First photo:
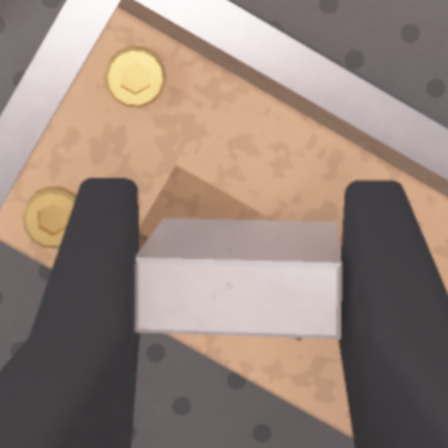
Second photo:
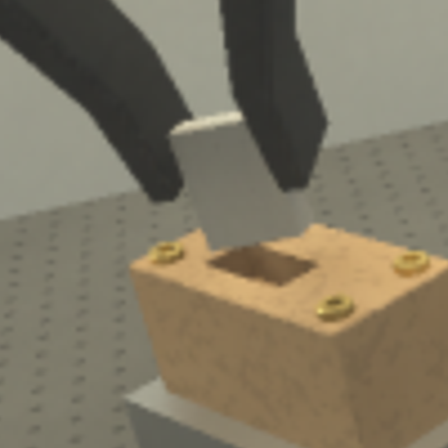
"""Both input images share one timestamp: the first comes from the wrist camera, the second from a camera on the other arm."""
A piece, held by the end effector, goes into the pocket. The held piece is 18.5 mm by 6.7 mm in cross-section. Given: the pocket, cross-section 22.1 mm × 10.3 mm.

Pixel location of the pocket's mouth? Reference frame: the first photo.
[238, 253]
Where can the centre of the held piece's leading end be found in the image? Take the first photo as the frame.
[249, 250]
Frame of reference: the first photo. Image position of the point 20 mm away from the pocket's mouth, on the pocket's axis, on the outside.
[252, 308]
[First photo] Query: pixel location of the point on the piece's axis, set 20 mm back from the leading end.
[238, 291]
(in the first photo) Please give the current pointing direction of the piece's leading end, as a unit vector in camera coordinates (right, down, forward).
[0.10, 0.00, 1.00]
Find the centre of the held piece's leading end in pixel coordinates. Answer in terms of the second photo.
[263, 238]
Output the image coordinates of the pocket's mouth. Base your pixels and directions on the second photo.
[261, 264]
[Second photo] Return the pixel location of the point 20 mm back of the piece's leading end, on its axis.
[227, 135]
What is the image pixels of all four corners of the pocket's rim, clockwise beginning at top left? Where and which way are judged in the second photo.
[202, 264], [246, 241], [322, 264], [277, 288]
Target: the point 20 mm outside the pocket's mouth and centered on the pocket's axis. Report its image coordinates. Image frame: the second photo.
[235, 163]
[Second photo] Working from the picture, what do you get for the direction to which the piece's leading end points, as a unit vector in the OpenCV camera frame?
[0.23, 0.90, 0.36]
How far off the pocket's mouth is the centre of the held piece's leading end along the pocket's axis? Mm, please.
4 mm
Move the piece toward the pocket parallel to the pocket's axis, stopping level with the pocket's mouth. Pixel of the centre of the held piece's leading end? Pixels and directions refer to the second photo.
[269, 260]
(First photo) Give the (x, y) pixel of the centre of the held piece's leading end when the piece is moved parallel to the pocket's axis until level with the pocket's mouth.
[246, 240]
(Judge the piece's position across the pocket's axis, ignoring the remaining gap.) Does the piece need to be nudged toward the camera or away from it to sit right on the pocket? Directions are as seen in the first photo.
Away from it
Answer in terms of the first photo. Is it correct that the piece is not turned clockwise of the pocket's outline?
Yes
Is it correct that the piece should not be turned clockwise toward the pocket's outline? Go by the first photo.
No
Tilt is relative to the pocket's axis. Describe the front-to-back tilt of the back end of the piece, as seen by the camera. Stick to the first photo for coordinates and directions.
Leaning toward the camera
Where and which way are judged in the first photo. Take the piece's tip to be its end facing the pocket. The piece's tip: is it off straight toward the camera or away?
Away, by 6°.
